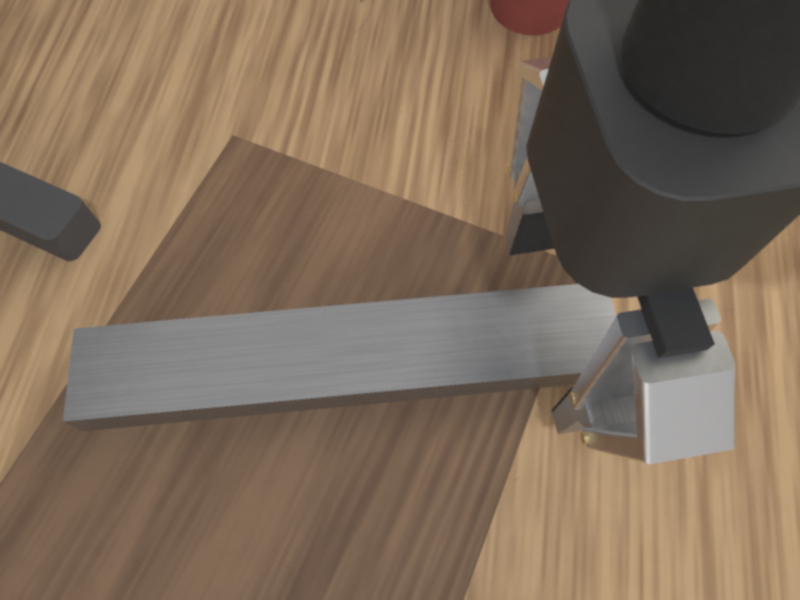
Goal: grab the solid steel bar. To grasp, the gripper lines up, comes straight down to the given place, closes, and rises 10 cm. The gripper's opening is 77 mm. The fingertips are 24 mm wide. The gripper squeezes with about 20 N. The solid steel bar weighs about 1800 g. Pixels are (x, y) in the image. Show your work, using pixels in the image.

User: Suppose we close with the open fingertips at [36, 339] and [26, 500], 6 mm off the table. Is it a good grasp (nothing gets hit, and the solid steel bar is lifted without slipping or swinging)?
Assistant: Way in: clear.
Between the pads: nothing. They close 9 mm to the side of it.
Answer: No
